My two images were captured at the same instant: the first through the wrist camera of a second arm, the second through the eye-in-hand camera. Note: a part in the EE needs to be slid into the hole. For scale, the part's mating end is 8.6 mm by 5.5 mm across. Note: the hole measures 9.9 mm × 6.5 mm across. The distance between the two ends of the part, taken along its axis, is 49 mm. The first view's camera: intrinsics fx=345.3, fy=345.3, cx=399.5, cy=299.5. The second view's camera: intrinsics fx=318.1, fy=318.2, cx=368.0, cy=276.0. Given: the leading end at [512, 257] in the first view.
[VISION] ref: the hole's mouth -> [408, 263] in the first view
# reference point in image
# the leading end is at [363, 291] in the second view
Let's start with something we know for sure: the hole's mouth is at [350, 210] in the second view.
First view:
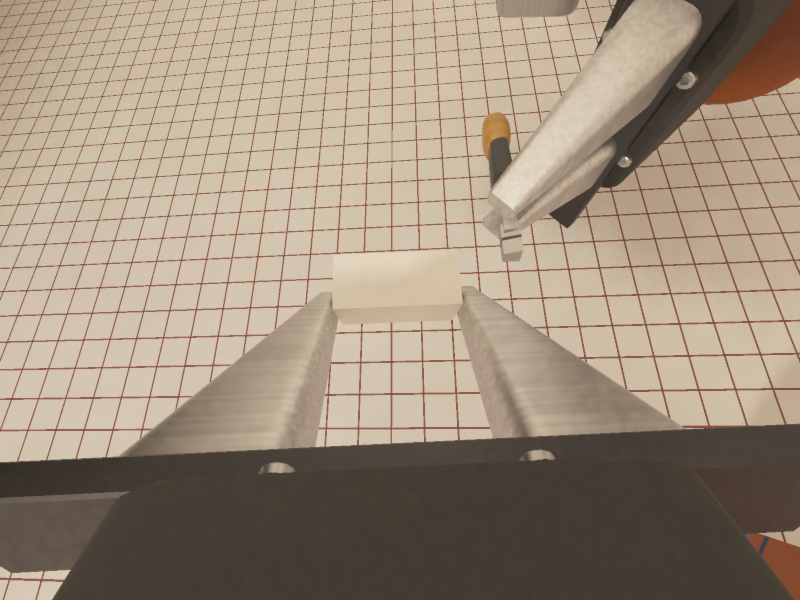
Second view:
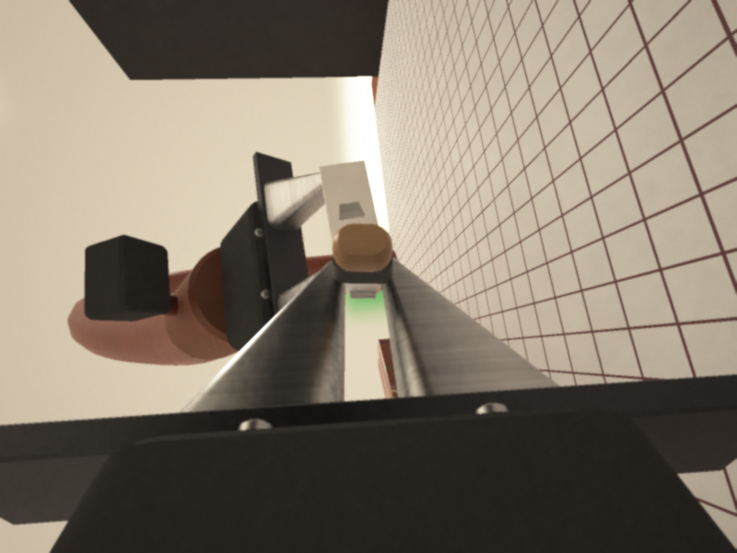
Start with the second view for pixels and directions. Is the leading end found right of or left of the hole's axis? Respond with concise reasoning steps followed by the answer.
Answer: Leading end at [363, 291], hole at [350, 210]
Gap along the axis ≈ 0.2 mm
Pushed straight in, it lands at [363, 291]
Its miss has a component of 10.9 px right
Scale that way ≈ 2.75 px/mm
Offset = 10.9 / 2.75 = 4.0 mm
So: Right
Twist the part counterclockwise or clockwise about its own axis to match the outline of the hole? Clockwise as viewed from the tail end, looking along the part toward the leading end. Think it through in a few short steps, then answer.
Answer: Across its leading end, its midline runs from [351, 291] to [375, 291]
Matched to the hole, that would run from [351, 293] to [375, 289]
So it's rolled about 12° clockwise
So: Counterclockwise
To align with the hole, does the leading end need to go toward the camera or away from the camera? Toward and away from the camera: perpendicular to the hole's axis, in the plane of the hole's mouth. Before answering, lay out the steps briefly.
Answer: The second view: leading end at [363, 291], hole at [350, 210]
The first view: leading end at [512, 257], hole at [408, 263]
Let g be the gap along the axis, d the offset away from the second view's camera, and s the offset to the right in the second view
s ≈ 4.0 mm
In the second view it looks -27.9 mm out along the axis: 0.46 g + 0.89 d - 0.03 s = -27.9
In the first view it looks 0.0 mm out along the axis: 0.92 g - 0.04 d - 0.39 s = 0.0
Solving: g = 0.3 mm, d = -31.4 mm
So: Away
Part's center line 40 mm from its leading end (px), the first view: [496, 146]
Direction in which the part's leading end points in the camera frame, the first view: [0.04, 0.96, -0.28]
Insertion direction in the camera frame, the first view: [0.04, 0.95, -0.29]
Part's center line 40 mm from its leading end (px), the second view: [362, 254]
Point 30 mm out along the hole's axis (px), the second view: [348, 161]
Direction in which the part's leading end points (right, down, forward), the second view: [-0.01, 0.26, 0.97]
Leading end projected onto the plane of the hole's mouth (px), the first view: [512, 257]
